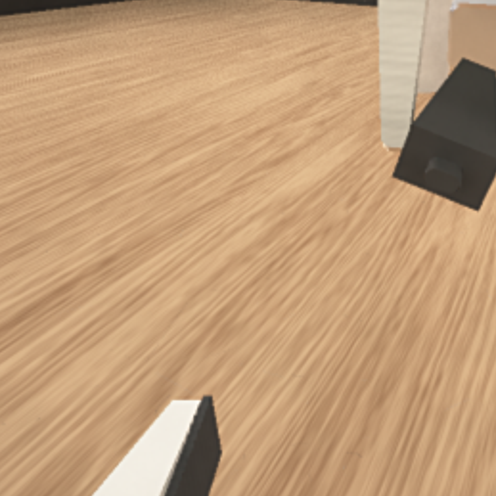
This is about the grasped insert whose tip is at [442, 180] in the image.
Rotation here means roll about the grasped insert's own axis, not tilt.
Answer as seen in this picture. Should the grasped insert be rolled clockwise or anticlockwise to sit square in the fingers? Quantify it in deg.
18° anticlockwise
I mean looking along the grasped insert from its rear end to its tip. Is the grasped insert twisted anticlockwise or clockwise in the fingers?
Anticlockwise
